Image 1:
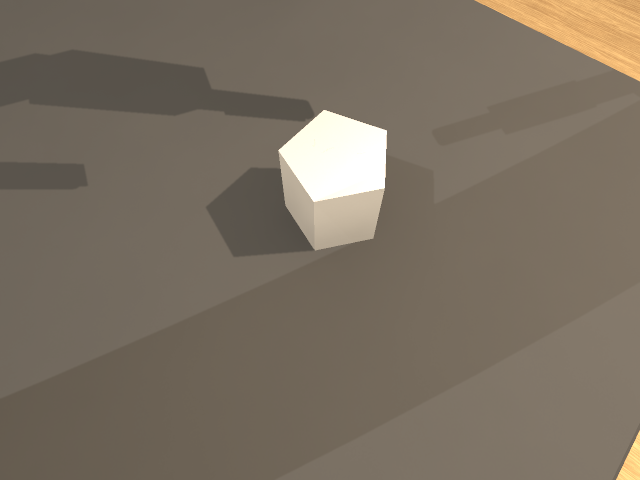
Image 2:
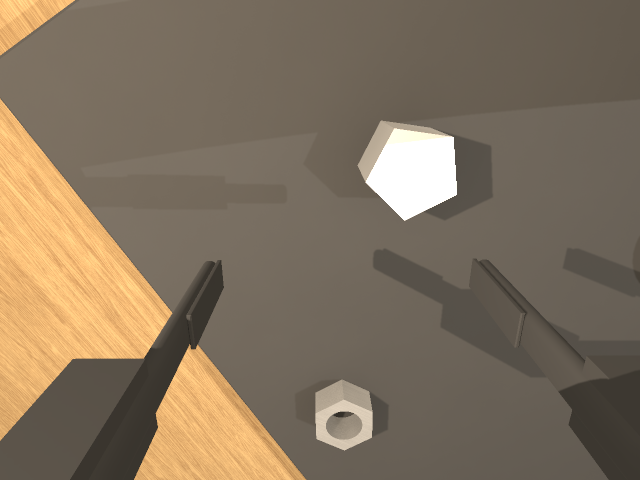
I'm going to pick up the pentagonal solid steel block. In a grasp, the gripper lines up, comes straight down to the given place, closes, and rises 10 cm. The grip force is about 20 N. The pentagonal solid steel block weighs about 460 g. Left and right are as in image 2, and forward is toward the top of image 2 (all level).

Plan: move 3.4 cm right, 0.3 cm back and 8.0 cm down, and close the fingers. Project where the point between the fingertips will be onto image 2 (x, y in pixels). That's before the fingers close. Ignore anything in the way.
(400, 215)

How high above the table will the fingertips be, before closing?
2.7 cm

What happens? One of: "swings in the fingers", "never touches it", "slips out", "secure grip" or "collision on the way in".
slips out
